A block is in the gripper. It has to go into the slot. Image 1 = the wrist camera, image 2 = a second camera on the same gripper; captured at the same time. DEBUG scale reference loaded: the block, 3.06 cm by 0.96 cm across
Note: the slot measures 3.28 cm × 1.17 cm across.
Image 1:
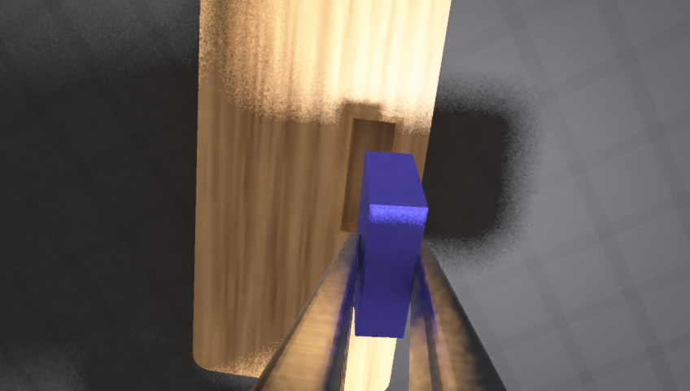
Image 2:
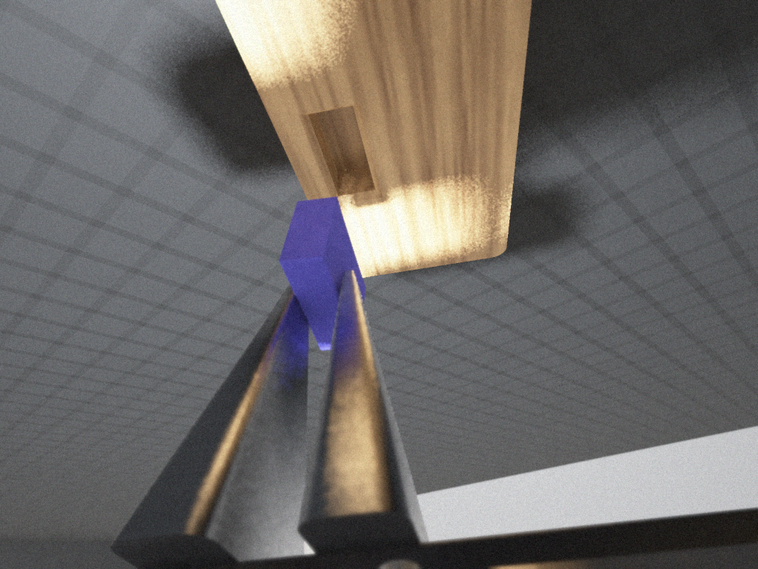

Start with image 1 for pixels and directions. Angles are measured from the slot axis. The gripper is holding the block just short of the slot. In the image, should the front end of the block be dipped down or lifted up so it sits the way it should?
down
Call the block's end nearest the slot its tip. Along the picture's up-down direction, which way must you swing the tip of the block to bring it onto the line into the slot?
Downward
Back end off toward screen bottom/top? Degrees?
Toward screen bottom, 15°
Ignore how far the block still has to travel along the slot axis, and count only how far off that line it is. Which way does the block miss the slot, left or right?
right
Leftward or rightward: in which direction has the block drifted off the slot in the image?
Rightward
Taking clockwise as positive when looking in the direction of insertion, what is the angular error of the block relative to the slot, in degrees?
-2°
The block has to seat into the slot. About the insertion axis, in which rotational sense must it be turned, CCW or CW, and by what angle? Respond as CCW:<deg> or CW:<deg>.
CW:2
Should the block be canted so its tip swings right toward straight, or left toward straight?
Right
